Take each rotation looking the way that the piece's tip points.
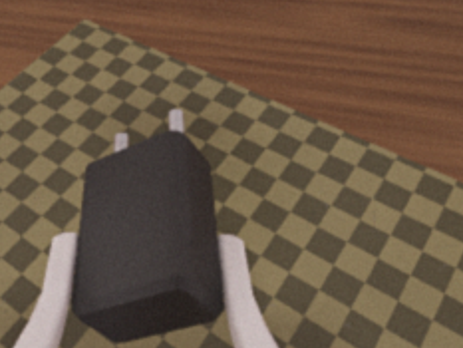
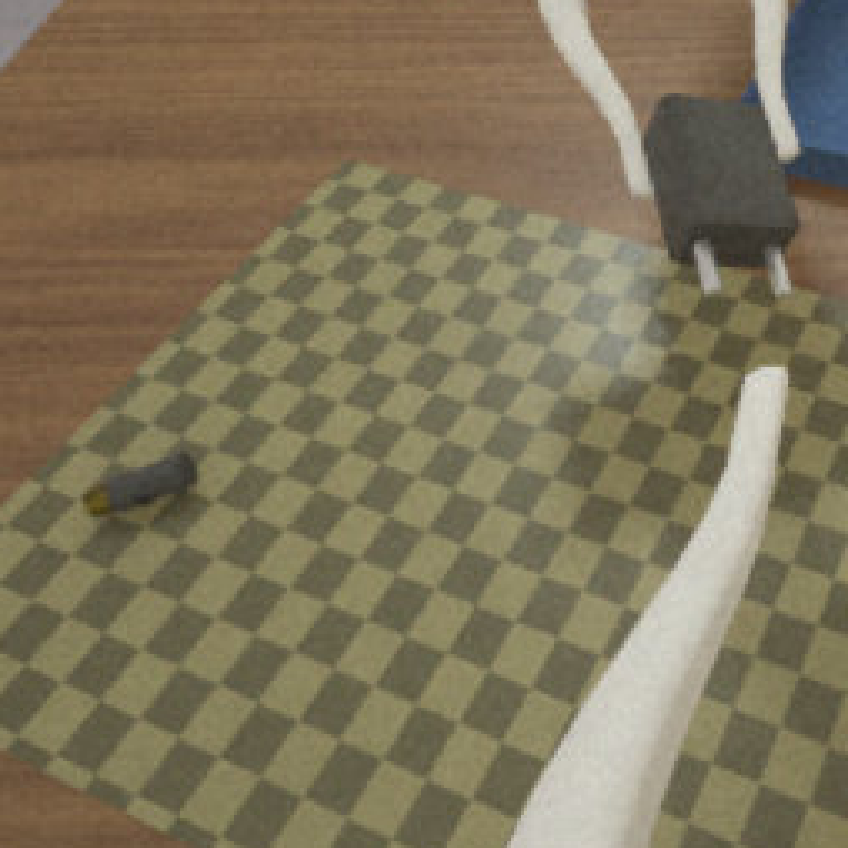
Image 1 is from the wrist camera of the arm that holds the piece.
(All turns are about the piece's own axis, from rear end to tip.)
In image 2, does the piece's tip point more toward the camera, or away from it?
Toward

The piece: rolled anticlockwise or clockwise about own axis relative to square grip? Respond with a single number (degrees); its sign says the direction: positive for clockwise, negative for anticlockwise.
-32
